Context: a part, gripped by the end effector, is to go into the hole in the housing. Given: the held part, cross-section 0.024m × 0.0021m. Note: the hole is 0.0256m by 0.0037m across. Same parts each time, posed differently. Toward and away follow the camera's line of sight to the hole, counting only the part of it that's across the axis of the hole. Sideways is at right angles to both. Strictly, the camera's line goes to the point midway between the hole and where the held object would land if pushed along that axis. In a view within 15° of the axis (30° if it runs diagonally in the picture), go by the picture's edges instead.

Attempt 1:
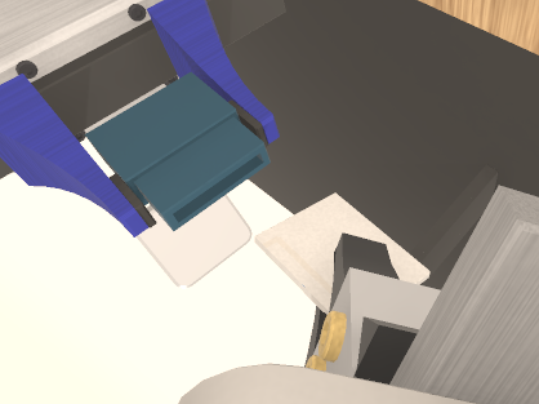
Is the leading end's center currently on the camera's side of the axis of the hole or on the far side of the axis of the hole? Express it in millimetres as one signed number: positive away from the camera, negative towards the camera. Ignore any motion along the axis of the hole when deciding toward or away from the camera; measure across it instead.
5.0
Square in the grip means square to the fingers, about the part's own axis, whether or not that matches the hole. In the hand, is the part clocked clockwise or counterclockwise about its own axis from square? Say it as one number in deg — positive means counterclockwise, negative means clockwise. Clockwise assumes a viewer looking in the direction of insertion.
18
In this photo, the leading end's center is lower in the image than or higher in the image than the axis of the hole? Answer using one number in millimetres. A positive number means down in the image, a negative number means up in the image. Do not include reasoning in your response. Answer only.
-7.5
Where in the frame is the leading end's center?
(296, 216)
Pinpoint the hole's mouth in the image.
(220, 187)
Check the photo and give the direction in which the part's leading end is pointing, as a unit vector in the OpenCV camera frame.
[-0.68, -0.55, 0.48]
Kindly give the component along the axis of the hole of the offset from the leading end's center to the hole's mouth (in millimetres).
18.5 mm

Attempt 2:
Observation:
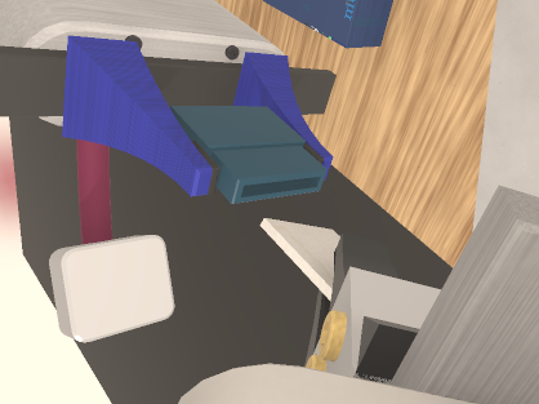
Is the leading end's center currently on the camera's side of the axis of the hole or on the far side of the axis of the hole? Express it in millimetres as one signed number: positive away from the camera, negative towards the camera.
-5.4
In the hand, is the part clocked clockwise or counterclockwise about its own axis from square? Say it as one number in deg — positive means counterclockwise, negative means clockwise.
-18
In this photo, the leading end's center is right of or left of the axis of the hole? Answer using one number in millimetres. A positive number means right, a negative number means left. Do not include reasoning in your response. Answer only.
-4.4
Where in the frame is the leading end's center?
(298, 227)
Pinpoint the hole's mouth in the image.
(283, 186)
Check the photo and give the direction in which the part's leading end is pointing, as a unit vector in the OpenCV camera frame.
[-0.63, -0.52, 0.58]
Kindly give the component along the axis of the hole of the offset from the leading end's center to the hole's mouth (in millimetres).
17.1 mm

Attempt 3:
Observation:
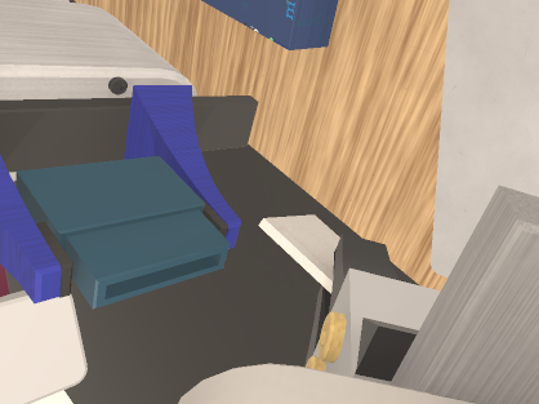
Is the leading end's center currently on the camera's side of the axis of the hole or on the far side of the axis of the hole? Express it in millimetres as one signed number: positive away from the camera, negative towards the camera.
8.1
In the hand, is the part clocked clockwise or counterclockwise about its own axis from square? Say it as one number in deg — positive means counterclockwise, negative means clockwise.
-19
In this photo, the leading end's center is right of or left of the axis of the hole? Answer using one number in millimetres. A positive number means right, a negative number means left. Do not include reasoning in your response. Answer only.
26.8
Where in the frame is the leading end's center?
(288, 219)
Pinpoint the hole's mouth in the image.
(168, 274)
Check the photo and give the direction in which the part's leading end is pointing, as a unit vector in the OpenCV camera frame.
[-0.74, -0.62, 0.28]
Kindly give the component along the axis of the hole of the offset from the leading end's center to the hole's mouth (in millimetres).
4.7 mm

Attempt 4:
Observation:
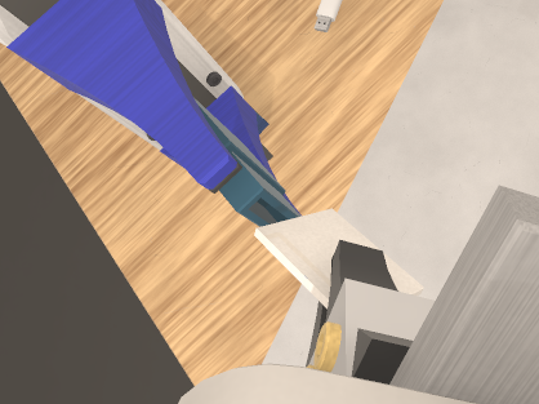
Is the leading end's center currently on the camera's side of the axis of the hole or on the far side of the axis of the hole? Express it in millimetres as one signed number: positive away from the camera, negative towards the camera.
-0.2
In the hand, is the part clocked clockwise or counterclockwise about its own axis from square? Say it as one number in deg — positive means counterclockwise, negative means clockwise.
0
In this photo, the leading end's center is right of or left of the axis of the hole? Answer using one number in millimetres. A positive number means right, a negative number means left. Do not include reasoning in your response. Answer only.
3.1
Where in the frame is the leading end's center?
(295, 220)
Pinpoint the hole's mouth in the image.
(278, 220)
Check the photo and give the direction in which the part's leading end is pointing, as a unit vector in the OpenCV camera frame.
[-0.68, -0.55, 0.48]
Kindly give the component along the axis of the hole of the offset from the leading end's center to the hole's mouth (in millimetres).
3.1 mm

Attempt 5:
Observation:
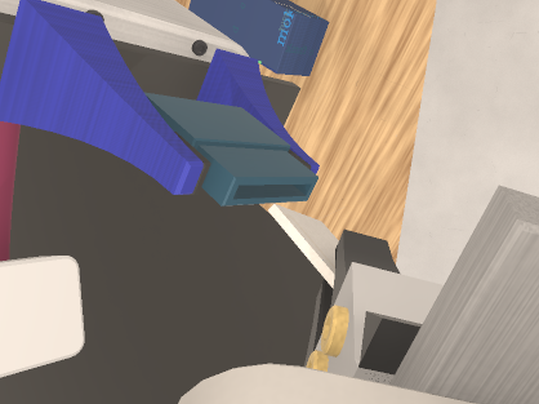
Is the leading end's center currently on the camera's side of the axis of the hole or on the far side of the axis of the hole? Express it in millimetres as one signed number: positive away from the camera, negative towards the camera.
1.5
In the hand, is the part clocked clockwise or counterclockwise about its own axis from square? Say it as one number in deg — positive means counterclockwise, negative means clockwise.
-29
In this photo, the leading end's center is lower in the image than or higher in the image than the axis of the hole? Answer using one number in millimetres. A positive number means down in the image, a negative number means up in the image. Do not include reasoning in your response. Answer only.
1.2
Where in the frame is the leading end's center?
(296, 215)
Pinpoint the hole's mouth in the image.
(275, 191)
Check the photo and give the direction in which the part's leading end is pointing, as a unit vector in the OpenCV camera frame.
[-0.64, -0.67, 0.39]
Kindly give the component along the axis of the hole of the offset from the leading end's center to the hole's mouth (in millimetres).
8.1 mm

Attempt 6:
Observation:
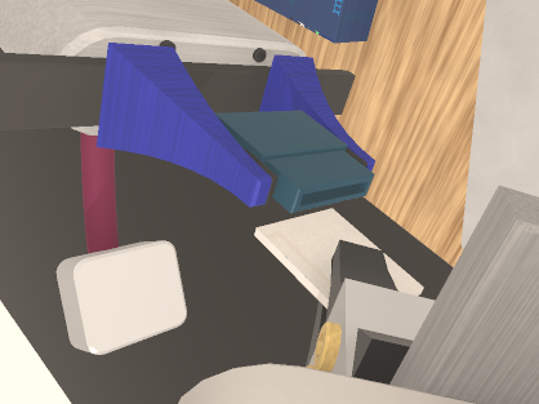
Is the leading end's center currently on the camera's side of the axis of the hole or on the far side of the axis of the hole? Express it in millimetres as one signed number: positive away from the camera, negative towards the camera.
-14.6
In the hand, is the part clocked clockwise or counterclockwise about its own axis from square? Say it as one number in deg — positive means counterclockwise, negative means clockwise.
0
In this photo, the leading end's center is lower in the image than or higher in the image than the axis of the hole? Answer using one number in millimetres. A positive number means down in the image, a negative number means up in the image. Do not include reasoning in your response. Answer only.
11.9
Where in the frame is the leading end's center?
(295, 220)
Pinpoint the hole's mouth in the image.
(336, 193)
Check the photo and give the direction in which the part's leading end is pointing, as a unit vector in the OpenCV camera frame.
[-0.68, -0.56, 0.48]
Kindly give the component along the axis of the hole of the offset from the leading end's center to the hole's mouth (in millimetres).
5.3 mm

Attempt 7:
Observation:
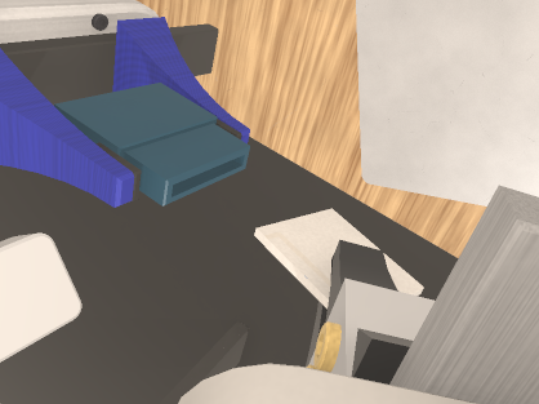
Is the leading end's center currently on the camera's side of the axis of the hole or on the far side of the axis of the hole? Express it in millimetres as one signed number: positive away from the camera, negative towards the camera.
-1.6
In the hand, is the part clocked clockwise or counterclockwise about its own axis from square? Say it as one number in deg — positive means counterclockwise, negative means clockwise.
0
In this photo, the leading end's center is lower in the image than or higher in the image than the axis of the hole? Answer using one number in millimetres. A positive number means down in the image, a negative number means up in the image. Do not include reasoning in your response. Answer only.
-1.7
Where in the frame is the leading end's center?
(295, 220)
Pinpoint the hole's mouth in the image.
(210, 174)
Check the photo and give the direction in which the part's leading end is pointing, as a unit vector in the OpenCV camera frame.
[-0.68, -0.55, 0.48]
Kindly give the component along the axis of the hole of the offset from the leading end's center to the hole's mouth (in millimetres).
26.5 mm

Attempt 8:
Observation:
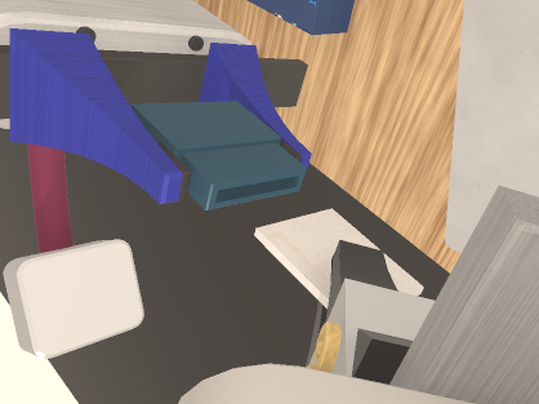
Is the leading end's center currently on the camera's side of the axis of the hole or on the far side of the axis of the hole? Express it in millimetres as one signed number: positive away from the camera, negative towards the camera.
0.0
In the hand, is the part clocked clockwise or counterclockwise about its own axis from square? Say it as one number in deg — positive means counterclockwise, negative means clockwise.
0
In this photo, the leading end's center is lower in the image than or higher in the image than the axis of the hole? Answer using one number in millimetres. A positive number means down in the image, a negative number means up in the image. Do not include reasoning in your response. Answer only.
0.0
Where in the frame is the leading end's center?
(295, 220)
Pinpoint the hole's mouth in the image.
(260, 188)
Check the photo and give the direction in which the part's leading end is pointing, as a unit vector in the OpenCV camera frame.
[-0.68, -0.55, 0.48]
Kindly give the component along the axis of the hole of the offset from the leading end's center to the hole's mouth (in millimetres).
14.1 mm
